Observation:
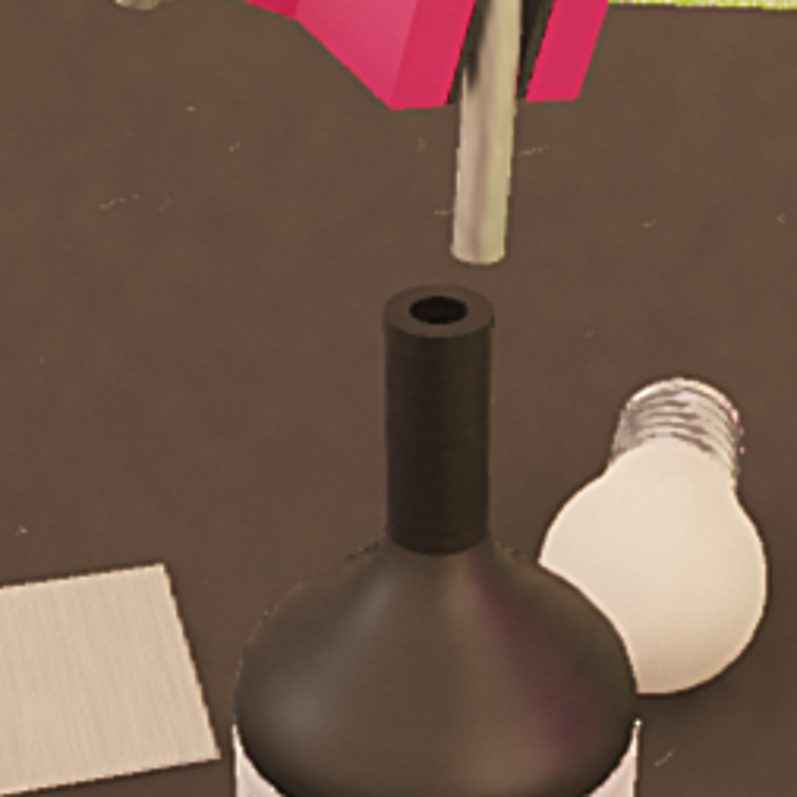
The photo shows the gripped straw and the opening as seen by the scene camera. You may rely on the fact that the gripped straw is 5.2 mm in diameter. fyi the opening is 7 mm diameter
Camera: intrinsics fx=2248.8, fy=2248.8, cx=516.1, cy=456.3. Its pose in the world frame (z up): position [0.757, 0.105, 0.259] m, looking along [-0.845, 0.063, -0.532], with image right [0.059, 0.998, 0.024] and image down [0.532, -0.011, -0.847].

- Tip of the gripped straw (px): x=477, y=252
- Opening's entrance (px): x=438, y=310
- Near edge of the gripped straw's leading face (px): x=478, y=263
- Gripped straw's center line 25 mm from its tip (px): x=494, y=15
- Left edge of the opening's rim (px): x=409, y=309
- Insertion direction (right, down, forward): [-0.02, 0.85, 0.53]
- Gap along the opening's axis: 23.9 mm
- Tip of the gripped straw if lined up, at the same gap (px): x=440, y=124
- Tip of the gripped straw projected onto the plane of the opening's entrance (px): x=474, y=451
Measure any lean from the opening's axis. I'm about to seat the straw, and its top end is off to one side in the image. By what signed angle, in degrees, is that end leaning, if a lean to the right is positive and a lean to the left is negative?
3°
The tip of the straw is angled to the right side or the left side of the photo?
It is angled to the left side.
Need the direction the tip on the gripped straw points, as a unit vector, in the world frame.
[0.04, -0.05, -1.00]
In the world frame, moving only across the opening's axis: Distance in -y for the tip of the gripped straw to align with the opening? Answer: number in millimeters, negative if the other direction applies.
2.9
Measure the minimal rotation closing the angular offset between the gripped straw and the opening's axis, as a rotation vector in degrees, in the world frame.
[3, 2, 0]
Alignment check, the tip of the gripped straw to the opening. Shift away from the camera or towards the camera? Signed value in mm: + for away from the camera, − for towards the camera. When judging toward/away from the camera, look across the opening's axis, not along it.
31.7
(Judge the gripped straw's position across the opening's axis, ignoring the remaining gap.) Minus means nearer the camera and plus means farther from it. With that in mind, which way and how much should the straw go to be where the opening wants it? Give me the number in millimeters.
+31.7 mm
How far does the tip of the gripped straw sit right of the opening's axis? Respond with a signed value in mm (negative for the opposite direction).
4.2
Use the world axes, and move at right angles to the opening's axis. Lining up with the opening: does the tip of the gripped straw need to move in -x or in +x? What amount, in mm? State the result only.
-x, 31.8 mm
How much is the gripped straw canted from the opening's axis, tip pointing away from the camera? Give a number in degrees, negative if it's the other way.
-2
